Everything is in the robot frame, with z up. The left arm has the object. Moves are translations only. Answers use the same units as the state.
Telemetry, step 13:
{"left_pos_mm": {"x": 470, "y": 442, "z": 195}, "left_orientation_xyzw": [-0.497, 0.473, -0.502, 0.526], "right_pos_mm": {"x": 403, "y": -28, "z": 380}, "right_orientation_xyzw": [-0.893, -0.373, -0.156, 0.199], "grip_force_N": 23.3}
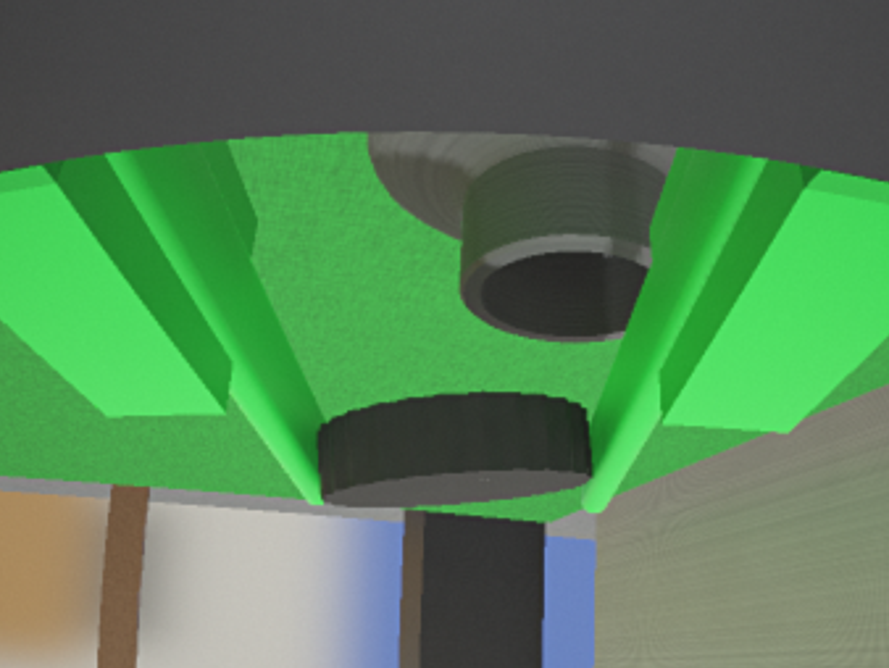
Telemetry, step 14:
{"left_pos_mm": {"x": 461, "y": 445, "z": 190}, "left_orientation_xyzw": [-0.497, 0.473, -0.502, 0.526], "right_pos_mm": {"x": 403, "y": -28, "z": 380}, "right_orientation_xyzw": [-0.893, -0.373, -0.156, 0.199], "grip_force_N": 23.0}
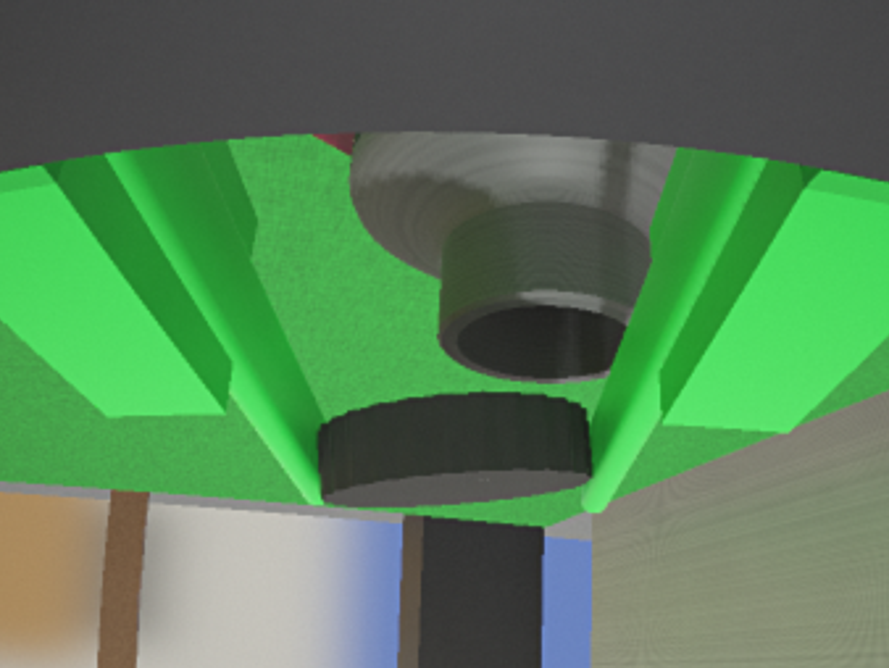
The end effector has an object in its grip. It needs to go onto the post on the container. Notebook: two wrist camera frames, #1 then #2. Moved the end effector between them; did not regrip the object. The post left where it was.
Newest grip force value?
23.0 N

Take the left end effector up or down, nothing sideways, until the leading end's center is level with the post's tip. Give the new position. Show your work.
Now at {"x": 461, "y": 445, "z": 190}
Move by {"x": 0, "y": 0, "z": -16}
x: 461 + 0 = 461
y: 445 + 0 = 445
z: 190 - 16 = 174
Final answer: {"x": 461, "y": 445, "z": 174}

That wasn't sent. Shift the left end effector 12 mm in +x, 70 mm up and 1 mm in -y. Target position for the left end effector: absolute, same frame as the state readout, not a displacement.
{"x": 473, "y": 444, "z": 260}
